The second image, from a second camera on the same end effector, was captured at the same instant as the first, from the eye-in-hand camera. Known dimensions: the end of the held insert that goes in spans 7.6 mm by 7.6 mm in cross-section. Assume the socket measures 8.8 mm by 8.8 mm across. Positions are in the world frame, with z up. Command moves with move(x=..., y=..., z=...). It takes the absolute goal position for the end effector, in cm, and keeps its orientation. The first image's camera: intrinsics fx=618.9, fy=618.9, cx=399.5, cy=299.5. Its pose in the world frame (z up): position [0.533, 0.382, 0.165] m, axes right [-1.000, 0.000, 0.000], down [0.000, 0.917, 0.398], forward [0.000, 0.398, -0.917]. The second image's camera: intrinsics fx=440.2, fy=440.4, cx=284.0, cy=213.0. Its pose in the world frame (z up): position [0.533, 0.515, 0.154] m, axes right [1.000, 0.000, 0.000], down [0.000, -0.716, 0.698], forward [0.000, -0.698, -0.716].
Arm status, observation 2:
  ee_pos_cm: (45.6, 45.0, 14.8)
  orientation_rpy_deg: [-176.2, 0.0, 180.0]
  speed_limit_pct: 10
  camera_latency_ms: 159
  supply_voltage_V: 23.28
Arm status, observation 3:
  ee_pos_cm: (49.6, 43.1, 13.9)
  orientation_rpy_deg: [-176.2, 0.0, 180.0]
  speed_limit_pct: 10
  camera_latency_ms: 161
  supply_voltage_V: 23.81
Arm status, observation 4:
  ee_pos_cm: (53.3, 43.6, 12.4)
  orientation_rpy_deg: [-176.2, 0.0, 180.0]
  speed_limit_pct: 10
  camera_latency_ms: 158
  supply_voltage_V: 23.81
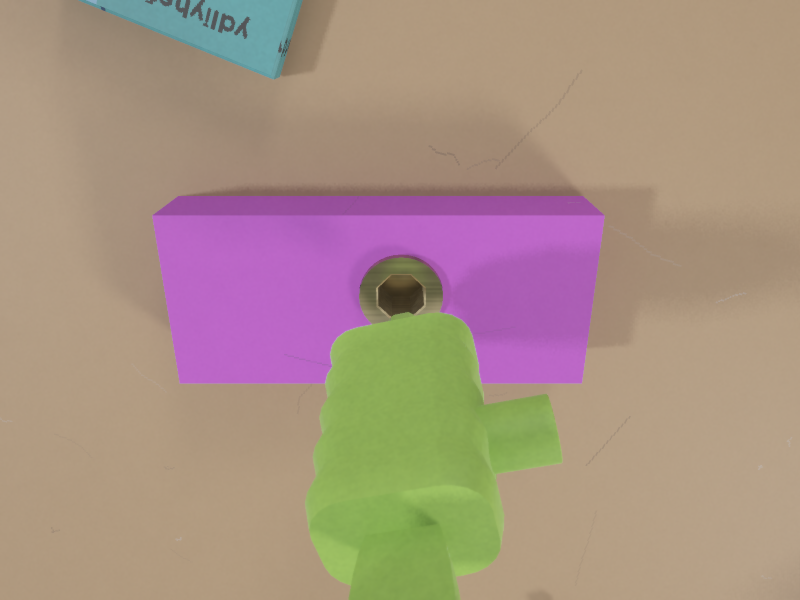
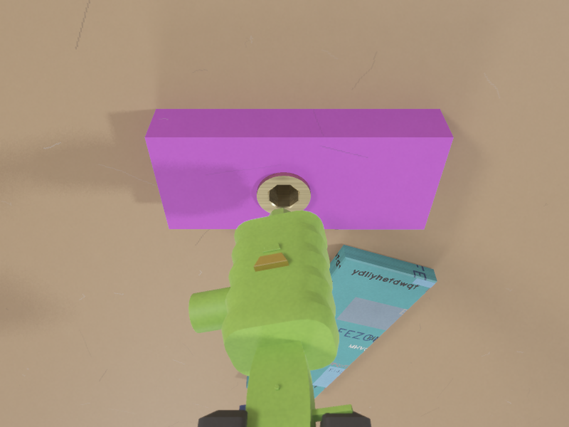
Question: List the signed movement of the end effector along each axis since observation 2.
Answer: (7.7, -1.4, -2.4)
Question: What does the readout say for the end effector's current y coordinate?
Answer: 43.6 cm
